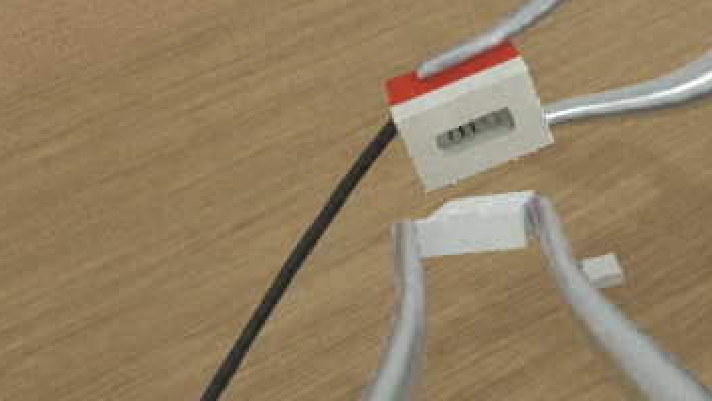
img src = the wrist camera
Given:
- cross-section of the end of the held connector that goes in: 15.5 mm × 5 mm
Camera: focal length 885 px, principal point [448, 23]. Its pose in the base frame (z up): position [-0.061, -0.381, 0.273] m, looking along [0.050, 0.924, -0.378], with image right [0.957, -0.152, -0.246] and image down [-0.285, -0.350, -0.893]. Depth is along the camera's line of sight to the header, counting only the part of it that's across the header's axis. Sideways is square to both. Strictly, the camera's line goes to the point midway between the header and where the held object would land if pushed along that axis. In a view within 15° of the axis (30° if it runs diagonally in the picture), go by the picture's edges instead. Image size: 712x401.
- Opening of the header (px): [476, 132]
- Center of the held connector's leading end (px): [492, 209]
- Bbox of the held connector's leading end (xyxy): [447, 190, 539, 228]
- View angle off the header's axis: 25.9°
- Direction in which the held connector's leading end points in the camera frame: [0.30, -0.06, 0.95]
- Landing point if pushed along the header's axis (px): [465, 135]
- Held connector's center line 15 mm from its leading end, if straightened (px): [510, 257]
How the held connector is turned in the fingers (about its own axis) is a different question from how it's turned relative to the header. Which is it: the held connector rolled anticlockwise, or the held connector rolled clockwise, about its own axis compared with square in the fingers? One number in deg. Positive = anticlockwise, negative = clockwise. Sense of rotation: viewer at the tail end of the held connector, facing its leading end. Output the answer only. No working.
1.4
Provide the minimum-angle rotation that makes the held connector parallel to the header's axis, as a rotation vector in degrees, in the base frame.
[19, 1, 21]
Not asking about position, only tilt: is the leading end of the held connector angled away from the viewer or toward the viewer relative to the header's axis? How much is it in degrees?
Away, 22.1°
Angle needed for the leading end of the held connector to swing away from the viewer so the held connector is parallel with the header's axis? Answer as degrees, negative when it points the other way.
-22.1
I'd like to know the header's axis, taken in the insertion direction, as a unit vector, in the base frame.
[0.00, 1.00, -0.07]
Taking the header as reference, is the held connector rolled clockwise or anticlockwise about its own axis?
Clockwise
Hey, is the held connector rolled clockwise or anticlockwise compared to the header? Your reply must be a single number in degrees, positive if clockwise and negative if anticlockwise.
8.4
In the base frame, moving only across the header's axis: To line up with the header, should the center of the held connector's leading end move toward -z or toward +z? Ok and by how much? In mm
0.0 mm
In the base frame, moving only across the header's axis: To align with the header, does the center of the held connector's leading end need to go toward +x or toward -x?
+x
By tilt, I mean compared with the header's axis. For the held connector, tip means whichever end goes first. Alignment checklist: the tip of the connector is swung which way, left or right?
right
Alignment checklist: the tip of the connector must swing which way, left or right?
left
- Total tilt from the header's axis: 28.7°
